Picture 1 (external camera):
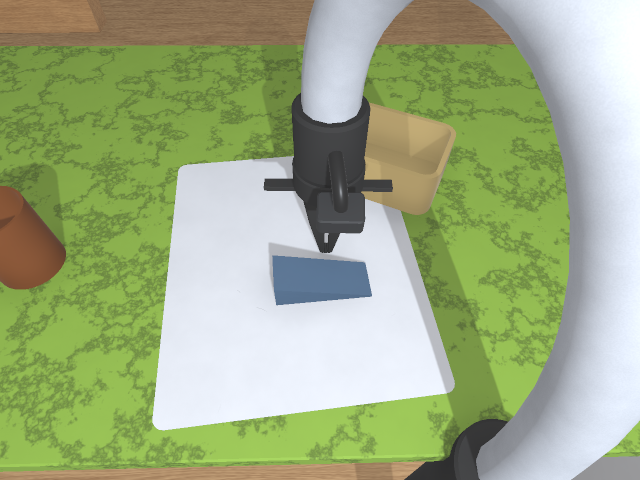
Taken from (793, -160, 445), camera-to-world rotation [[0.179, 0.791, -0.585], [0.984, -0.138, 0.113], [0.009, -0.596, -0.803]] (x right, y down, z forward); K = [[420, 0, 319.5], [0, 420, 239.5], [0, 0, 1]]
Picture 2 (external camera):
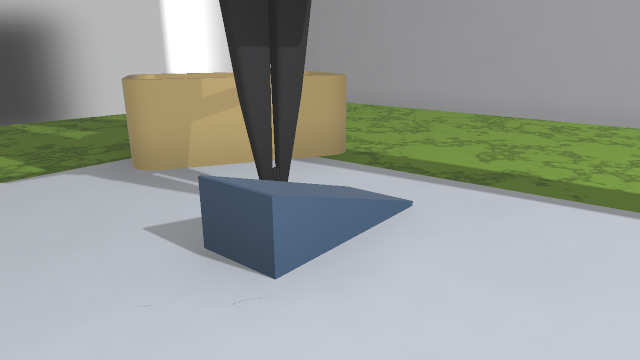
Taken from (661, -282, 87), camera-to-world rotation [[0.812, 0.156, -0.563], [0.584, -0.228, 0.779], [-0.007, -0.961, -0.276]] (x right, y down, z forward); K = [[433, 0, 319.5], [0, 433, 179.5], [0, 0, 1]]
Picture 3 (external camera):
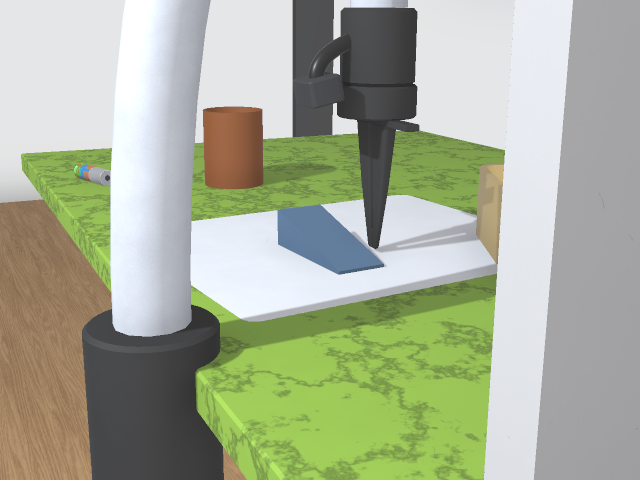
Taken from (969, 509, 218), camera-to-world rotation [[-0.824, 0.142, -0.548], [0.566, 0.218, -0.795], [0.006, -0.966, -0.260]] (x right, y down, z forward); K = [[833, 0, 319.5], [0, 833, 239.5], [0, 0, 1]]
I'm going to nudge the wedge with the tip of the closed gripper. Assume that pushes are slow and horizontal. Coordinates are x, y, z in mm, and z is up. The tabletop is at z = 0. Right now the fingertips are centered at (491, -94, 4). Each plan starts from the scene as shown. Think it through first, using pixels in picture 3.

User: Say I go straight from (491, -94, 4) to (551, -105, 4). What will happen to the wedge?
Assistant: Center of mass: (319, 239)
Path: (373, 247) to (314, 253)
Looking along the push, its line passes 21 mm left of the center of mass.
Pushing on the left turns it clockwise.
Answer: It slides, and turns clockwise by about 35° (seen from above).

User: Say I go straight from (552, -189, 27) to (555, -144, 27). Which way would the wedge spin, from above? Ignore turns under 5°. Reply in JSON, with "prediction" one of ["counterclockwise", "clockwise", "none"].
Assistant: Center of mass: (319, 239)
Path: (267, 212) to (288, 222)
Looking along the push, its line passes 23 mm right of the center of mass.
Pushing on the right turns it counterclockwise.
Answer: {"prediction": "counterclockwise"}
